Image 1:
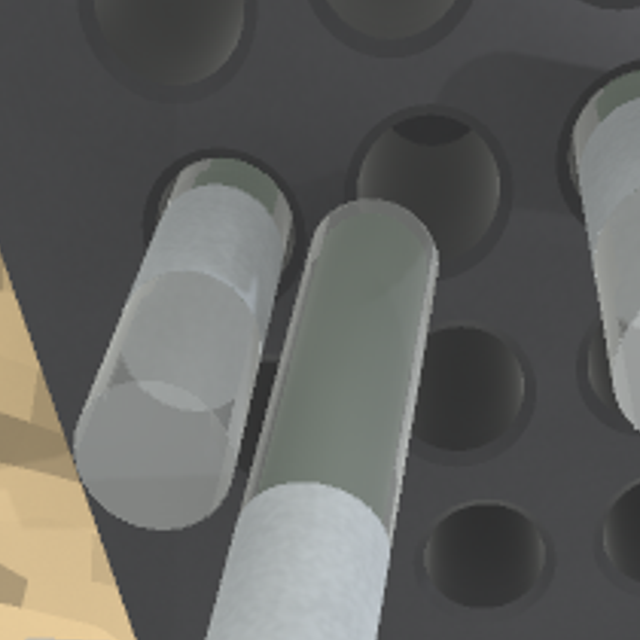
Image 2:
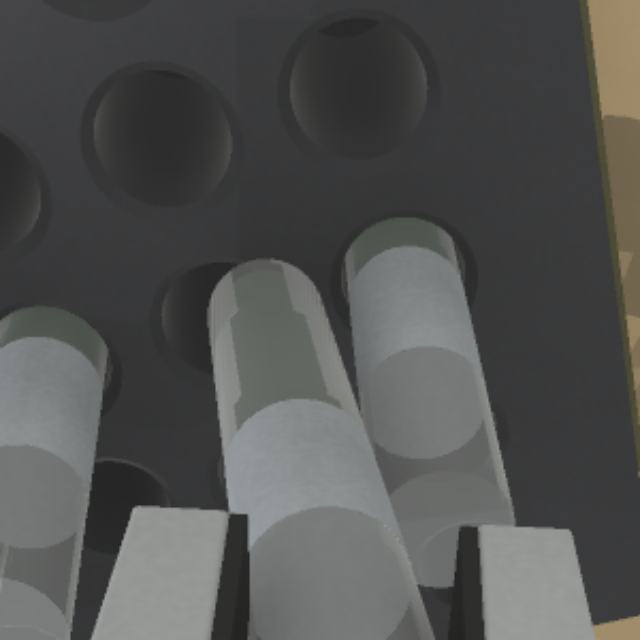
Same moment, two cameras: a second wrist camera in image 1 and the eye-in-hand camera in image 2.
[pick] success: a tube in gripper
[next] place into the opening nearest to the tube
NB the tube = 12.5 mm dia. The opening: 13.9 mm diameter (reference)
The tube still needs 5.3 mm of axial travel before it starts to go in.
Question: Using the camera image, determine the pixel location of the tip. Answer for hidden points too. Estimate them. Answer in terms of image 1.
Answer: (374, 256)
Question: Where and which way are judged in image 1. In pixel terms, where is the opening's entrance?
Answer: (428, 196)
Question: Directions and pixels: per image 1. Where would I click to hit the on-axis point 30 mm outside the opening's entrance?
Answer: (422, 323)
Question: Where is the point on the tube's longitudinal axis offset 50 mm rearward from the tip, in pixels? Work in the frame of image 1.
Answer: (297, 613)
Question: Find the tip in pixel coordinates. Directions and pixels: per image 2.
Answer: (265, 315)
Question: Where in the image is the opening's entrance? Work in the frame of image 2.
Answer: (224, 326)
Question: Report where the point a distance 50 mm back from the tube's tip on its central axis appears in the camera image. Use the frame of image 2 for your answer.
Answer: (309, 509)
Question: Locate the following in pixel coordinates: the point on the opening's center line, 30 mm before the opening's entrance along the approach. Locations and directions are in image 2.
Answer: (221, 477)
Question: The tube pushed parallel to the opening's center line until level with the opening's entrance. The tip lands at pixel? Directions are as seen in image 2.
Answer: (265, 292)
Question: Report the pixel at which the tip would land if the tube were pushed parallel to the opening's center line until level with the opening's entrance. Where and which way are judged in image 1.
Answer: (377, 236)
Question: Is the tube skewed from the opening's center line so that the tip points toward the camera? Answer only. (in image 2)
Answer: no
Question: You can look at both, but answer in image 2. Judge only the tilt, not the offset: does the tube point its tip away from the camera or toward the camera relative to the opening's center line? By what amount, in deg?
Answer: away, 10.5°
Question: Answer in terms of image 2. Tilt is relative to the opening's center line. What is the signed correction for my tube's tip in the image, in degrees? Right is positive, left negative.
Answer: 3.3°
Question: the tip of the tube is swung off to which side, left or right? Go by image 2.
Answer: left
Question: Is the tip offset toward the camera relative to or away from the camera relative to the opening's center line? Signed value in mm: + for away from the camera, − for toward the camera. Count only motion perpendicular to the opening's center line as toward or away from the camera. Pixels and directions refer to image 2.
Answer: -4.3
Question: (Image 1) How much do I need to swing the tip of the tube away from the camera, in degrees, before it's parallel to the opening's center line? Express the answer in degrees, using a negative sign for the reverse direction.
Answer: +10.4
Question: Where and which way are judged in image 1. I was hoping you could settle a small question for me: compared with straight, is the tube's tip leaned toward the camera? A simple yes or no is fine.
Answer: Yes
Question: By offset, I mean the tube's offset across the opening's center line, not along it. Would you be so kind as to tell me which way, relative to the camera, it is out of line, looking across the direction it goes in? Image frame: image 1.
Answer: Away from the camera
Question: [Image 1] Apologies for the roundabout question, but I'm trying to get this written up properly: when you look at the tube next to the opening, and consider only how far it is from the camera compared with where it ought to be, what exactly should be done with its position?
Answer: Move it closer to the camera
